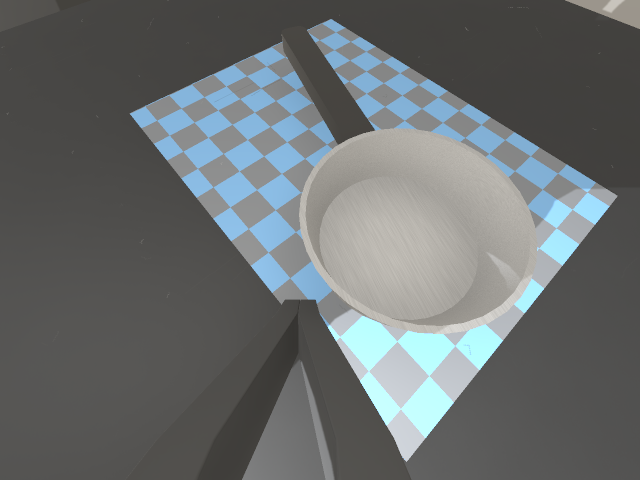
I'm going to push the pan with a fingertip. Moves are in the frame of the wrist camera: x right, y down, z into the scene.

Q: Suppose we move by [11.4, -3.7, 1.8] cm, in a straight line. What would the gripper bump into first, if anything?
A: The pan
